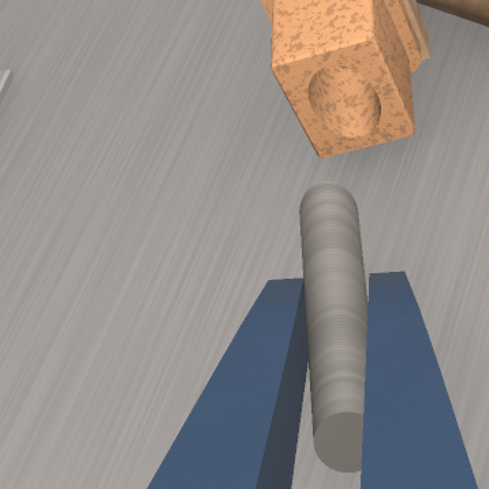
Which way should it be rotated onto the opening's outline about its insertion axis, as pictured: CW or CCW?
CCW

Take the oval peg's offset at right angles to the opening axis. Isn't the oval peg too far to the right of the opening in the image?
No

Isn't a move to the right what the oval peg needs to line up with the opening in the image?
Yes

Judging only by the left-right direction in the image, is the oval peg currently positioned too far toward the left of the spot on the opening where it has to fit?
Yes

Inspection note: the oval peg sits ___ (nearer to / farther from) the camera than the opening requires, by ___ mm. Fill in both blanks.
Farther from, 2.1 mm

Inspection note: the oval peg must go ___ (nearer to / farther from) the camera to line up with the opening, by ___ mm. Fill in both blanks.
Nearer to, 2.1 mm

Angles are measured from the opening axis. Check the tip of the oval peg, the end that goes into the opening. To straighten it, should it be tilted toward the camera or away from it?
Toward the camera

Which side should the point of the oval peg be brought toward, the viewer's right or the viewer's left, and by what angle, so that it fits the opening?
The viewer's right, 3°

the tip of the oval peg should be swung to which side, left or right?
right

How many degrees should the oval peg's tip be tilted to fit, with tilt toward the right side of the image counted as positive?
3°
